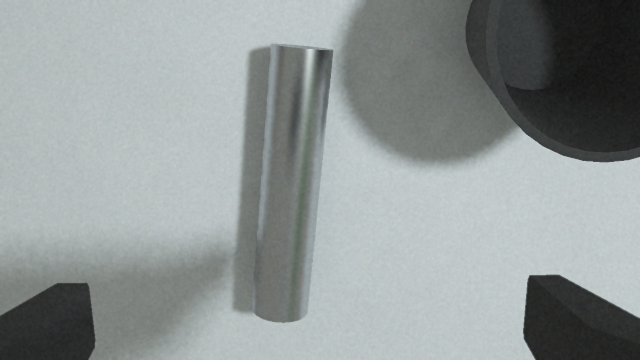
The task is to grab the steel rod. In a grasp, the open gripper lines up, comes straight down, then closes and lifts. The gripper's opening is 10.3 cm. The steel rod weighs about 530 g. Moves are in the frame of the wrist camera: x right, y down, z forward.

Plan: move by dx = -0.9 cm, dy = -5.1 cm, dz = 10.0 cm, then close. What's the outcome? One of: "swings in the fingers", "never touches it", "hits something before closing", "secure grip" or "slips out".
never touches it

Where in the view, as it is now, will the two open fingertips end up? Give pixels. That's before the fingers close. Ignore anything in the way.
(163, 132) and (417, 128)

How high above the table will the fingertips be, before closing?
3.3 cm

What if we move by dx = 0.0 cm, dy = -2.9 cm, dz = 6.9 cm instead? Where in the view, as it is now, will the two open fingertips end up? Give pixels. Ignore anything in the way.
(167, 188) and (458, 184)

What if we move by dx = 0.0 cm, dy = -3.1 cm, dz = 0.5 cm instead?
(99, 184) and (518, 178)

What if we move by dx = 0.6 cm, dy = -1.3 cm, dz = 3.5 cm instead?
(157, 242) and (504, 236)
